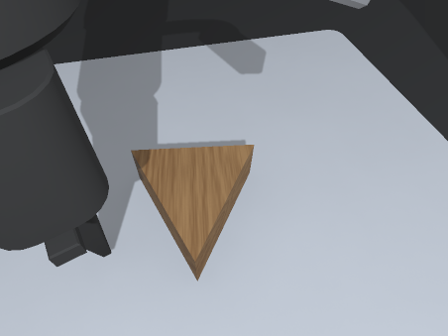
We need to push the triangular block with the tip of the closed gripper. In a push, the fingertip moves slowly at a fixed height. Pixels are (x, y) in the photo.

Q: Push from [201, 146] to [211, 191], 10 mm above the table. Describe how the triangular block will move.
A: It slides, and turns clockwise by about 30° (seen from above).

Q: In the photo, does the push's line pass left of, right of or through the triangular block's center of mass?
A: Right of it

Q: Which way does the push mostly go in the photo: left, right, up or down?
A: down
